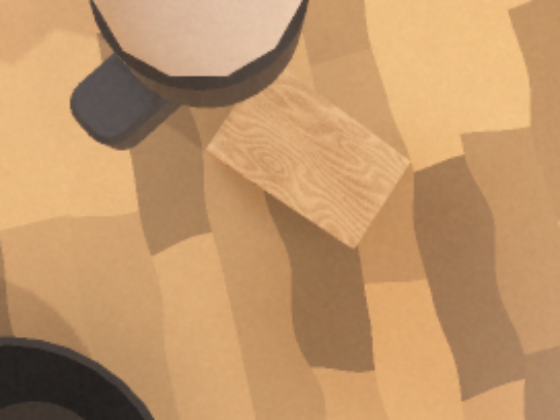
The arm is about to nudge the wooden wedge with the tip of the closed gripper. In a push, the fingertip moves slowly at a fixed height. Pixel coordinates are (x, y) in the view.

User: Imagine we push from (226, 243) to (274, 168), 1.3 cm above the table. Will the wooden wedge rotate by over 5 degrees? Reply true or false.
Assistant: false
